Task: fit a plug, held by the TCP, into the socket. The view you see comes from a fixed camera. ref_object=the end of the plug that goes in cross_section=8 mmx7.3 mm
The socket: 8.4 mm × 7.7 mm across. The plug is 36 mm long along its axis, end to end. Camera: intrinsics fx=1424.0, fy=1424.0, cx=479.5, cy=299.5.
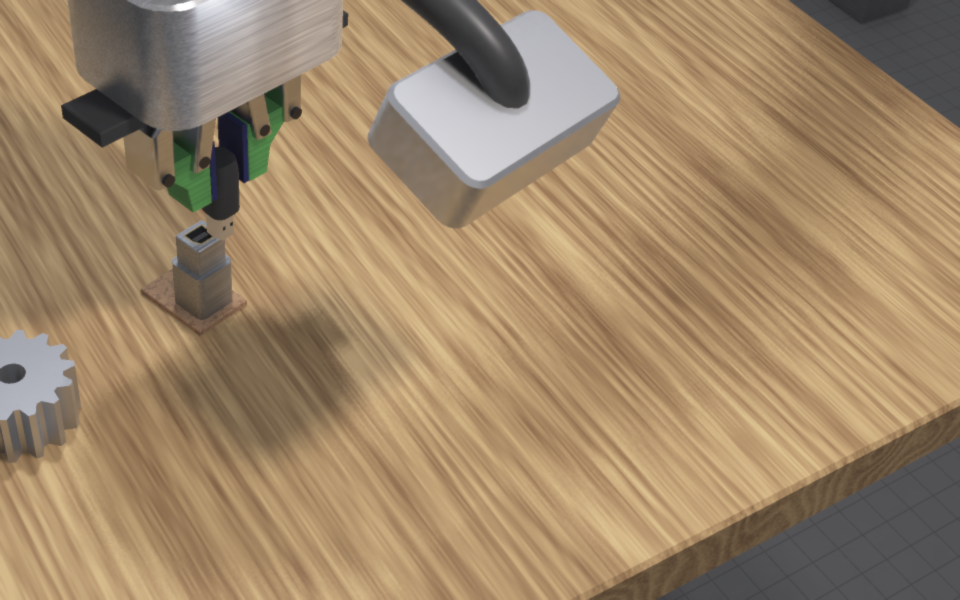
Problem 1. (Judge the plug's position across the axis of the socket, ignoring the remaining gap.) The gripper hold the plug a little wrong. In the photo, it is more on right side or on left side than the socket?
Right side

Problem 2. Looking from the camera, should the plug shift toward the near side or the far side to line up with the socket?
Far side

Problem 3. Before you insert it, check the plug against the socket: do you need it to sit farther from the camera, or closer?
Farther

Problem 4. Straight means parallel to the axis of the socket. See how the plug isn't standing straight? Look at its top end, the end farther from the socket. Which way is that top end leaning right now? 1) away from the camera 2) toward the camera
2

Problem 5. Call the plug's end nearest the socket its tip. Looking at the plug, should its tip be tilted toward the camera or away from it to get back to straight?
toward
